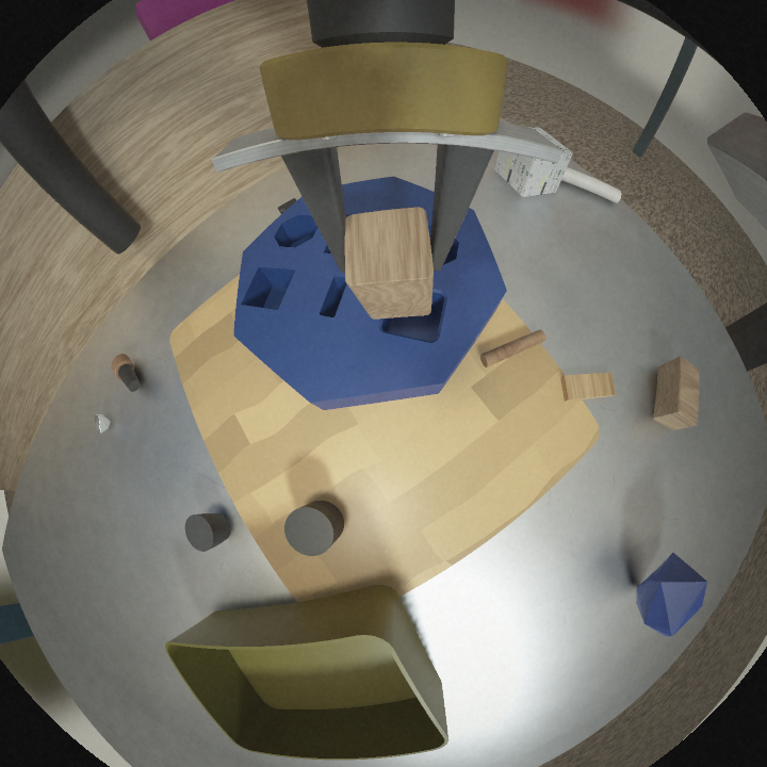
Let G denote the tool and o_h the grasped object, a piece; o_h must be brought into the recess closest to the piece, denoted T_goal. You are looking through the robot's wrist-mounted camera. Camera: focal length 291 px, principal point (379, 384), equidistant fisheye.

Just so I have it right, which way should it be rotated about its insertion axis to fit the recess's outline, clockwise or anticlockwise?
Clockwise
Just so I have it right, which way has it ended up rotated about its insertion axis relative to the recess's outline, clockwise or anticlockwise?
Anticlockwise
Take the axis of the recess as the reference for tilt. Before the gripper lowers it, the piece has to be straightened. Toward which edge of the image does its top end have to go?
Right
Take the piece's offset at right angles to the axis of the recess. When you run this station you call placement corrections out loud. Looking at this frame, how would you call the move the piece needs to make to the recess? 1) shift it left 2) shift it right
2
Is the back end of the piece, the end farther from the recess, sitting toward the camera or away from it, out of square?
Toward the camera
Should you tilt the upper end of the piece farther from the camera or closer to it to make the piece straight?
farther
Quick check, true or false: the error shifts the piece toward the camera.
True
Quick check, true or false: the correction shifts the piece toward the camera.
False
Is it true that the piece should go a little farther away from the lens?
Yes
